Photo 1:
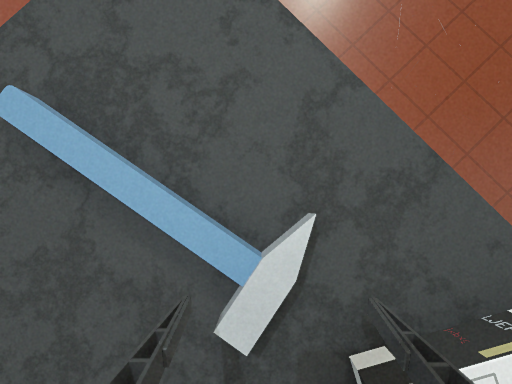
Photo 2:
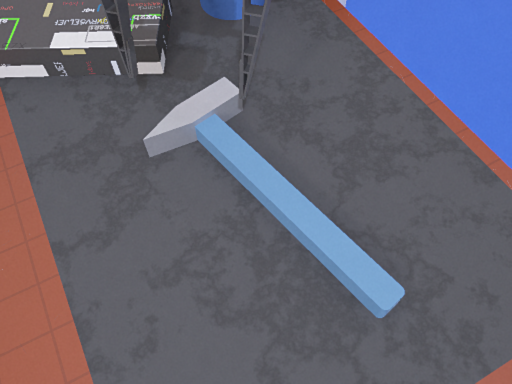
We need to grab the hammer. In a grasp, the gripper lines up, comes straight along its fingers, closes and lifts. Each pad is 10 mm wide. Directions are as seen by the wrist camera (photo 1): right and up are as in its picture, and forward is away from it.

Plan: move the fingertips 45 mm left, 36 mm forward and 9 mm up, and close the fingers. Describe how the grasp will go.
A finger hits the hammer on the way in.

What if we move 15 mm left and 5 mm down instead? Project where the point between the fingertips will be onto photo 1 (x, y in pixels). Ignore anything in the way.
(251, 313)
